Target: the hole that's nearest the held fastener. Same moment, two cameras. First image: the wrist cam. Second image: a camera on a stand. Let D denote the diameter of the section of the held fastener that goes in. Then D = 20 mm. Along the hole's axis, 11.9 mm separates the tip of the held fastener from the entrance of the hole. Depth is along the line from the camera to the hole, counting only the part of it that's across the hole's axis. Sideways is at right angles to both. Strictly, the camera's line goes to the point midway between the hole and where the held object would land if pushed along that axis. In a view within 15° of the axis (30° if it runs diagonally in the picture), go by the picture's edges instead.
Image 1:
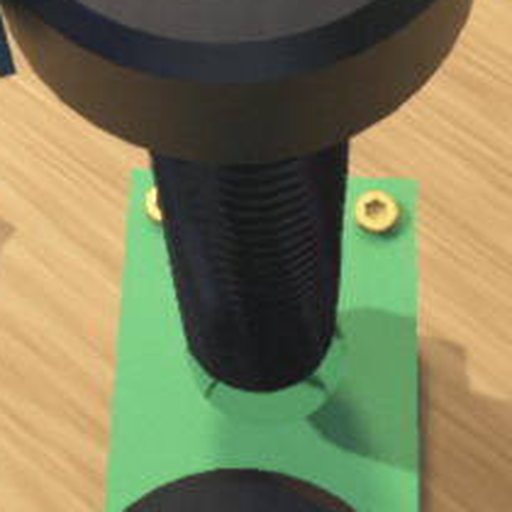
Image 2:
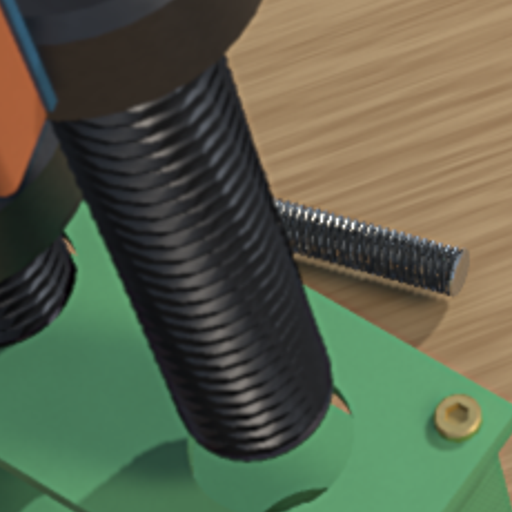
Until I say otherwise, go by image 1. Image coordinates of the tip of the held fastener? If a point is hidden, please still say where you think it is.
(259, 319)
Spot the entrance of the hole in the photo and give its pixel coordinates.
(265, 346)
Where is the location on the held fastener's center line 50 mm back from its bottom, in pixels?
(250, 173)
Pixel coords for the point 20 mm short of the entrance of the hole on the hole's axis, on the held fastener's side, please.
(262, 298)
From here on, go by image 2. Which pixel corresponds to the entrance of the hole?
(270, 438)
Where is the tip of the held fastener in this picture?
(257, 394)
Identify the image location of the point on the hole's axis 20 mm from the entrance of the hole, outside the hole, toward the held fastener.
(244, 369)
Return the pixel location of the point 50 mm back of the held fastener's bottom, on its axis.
(180, 198)
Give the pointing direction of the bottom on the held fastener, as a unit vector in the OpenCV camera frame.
[0.00, 0.55, 0.84]
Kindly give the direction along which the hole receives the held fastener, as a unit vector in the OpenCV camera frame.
[0.00, 0.55, 0.84]
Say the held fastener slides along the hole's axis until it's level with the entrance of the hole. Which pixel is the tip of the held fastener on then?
(272, 435)
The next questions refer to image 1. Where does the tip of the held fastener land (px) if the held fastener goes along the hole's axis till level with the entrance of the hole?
(261, 346)
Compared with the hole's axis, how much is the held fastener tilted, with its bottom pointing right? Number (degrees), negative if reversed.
0
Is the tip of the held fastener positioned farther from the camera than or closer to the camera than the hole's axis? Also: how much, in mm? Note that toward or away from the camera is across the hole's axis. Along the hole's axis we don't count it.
closer, 0.1 mm
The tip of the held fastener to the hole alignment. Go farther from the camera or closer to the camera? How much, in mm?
farther, 0.1 mm
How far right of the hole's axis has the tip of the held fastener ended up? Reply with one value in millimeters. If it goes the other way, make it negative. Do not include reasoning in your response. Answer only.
-0.6
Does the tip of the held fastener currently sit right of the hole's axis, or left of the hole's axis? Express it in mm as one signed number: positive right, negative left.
-0.6
